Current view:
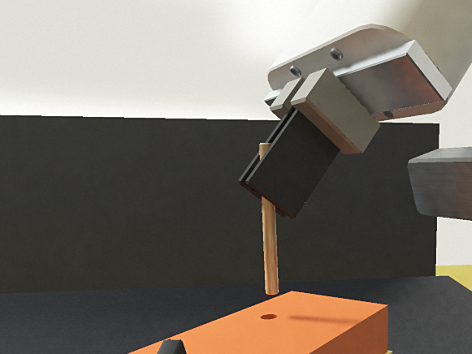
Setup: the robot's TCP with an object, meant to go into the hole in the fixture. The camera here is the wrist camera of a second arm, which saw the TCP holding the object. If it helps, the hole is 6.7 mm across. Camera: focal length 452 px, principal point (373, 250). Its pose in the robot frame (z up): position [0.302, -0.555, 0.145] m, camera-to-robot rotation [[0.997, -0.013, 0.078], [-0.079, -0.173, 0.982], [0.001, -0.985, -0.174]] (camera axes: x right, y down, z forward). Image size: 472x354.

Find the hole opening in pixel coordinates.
(268, 316)

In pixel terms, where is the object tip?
(272, 293)

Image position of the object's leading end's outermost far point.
(272, 292)

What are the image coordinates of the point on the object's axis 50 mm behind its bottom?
(267, 165)

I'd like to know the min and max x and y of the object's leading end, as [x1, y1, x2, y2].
[266, 292, 277, 294]

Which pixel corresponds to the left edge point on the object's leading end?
(266, 293)

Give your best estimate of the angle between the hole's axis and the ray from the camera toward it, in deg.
72°

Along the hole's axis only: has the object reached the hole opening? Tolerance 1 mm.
no

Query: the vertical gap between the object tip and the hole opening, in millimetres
9.3 mm

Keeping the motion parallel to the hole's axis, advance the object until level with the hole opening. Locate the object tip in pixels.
(273, 315)

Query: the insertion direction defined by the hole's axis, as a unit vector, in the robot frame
[0.00, 0.00, -1.00]

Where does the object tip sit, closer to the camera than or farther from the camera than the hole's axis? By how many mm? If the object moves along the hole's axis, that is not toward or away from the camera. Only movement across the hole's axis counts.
farther, 0.8 mm

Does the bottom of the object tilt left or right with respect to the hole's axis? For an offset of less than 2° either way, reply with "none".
none

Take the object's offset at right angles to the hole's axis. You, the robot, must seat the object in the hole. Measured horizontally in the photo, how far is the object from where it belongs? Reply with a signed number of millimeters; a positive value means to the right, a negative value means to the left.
+1.6 mm

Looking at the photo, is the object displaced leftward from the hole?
No

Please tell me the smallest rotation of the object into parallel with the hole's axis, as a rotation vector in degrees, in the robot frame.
[0, 0, 0]

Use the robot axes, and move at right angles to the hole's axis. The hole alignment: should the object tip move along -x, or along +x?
-x

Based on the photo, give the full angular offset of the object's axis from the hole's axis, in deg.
0°
